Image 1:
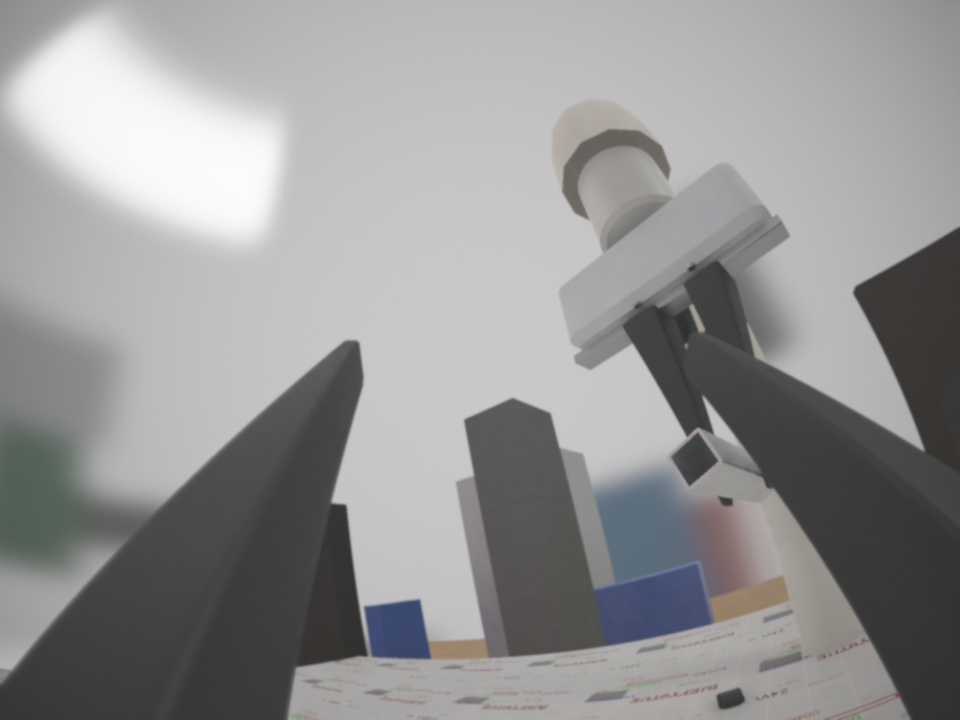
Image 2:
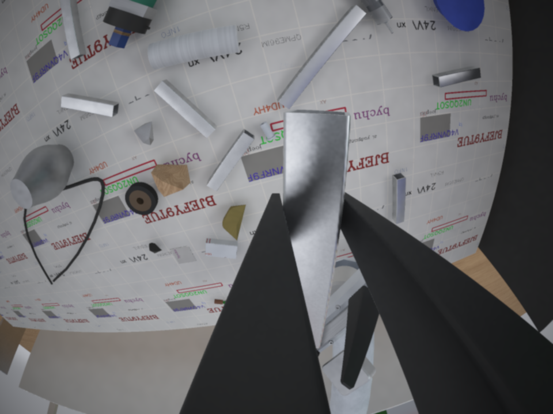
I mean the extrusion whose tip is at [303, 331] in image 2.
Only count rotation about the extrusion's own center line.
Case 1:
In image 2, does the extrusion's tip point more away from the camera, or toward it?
away
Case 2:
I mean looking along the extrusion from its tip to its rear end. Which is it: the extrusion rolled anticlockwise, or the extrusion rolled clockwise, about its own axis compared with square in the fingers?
anticlockwise
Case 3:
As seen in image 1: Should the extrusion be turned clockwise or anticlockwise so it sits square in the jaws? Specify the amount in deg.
clockwise, 18 degrees
